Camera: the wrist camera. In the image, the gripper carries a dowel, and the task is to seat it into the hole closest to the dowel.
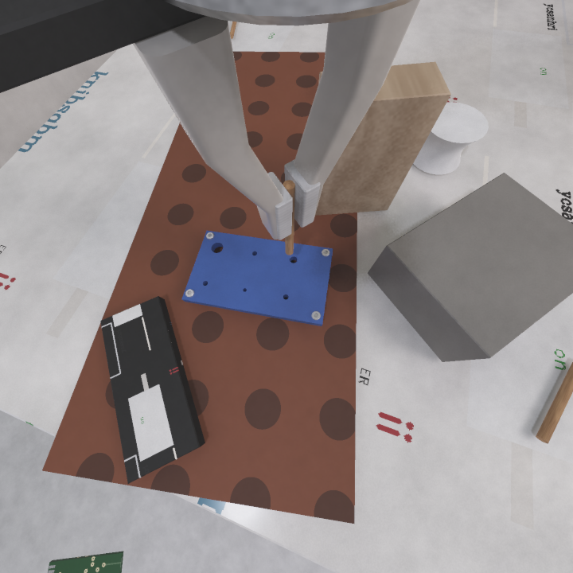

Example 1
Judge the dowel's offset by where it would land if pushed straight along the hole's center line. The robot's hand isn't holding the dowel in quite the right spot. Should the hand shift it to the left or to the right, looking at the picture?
It should shift it to the right.
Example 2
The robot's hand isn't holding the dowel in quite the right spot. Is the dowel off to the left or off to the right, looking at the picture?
It's off to the left.
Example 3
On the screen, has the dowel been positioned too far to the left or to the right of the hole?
It has been positioned too far to the left.
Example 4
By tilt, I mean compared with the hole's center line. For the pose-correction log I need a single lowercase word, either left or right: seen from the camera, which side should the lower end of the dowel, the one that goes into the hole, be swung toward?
right
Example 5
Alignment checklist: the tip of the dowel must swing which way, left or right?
right
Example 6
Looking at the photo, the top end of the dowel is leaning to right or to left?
right
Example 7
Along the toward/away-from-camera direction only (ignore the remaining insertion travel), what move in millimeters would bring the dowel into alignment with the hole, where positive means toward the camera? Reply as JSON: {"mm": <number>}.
{"mm": -5.5}
